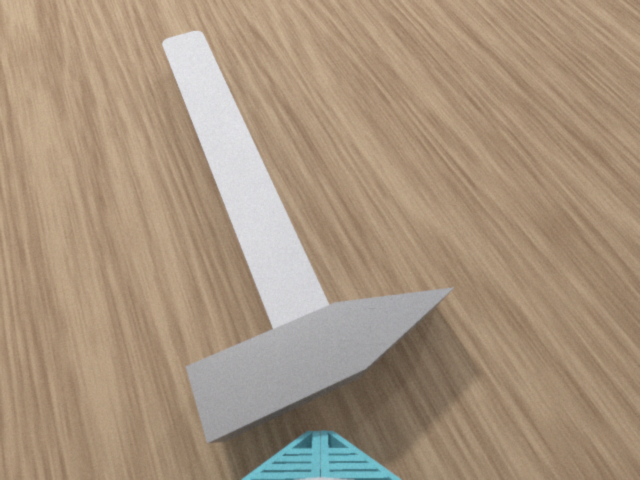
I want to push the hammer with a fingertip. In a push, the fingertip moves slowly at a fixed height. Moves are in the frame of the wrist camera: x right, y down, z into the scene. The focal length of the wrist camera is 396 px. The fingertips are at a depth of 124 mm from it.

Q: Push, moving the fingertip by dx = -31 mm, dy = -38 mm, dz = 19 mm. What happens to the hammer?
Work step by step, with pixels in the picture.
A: The push goes from (320, 453) to (235, 319).
In the picture, it goes mostly up.
The center of mass is at (298, 333).
The push's line passes left of the center of mass.
Pushing up, left of the center of mass, turns it clockwise.
Answer: It slides, and turns clockwise by about 40° (seen from above).

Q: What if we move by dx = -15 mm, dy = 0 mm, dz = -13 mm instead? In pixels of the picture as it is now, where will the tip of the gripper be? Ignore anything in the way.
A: (268, 478)
